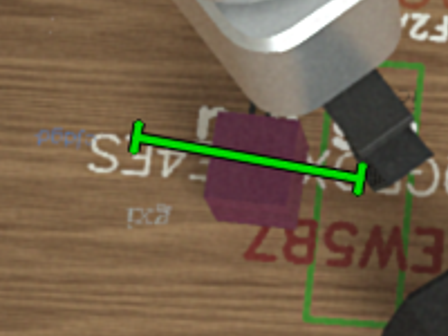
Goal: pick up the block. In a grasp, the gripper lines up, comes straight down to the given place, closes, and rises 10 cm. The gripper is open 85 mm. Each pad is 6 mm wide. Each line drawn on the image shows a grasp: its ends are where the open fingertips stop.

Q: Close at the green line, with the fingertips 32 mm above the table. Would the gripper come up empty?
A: Yes
